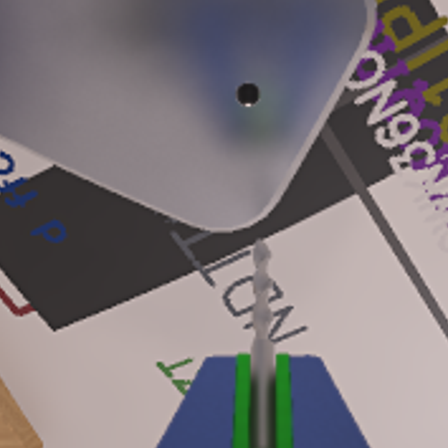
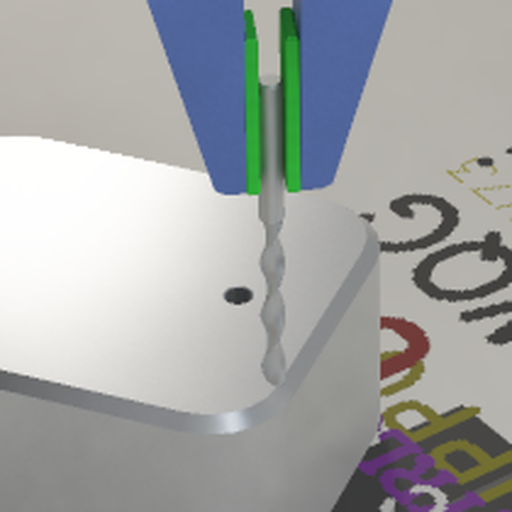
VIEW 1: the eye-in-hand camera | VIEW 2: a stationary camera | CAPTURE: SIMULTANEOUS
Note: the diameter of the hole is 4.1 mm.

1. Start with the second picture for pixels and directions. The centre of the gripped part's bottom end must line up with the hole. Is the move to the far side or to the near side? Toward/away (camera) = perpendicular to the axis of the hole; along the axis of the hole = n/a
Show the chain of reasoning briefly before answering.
The second picture: leading end at (273, 380), hole at (238, 295)
The first picture: leading end at (262, 245), hole at (248, 94)
Let g be the gap along the axis, d the offset away from the second picture's camera, and s the offset to the right in the second picture
s ≈ 4.7 mm
In the second picture it looks -11.7 mm out along the axis: 0.8 g + 0.59 d = -11.7
In the first picture it looks 27.0 mm out along the axis: 0.39 g - 0.92 d + 0.04 s = 27.0
Solving: g = 5.2 mm, d = -26.9 mm
Answer: far side

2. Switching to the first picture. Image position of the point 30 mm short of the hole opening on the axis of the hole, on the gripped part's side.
(244, 181)

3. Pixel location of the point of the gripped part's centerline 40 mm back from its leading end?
(262, 407)

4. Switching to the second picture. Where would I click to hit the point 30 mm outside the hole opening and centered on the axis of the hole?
(235, 119)

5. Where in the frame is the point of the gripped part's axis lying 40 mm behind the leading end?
(270, 138)

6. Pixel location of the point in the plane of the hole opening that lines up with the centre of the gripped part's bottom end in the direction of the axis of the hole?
(274, 411)

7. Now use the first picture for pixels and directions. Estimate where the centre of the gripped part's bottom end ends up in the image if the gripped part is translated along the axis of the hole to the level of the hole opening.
(262, 229)
